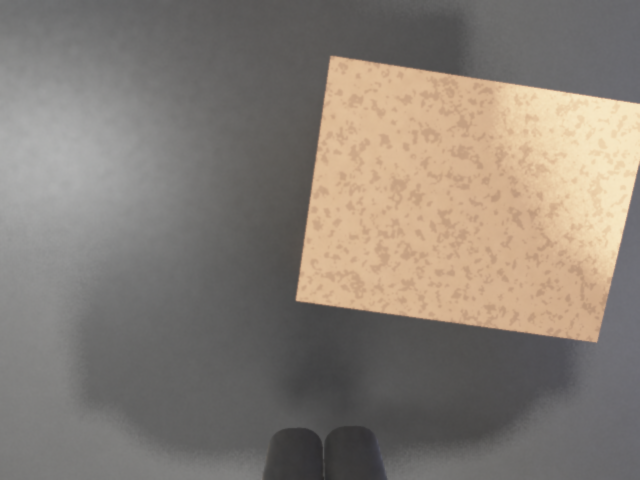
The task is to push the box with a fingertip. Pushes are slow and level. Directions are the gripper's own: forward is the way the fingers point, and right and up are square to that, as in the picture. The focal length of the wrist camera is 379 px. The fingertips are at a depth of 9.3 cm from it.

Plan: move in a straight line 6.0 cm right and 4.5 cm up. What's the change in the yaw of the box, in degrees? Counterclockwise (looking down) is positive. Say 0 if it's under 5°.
31

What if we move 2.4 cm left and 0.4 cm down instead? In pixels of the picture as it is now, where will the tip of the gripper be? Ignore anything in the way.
(227, 463)
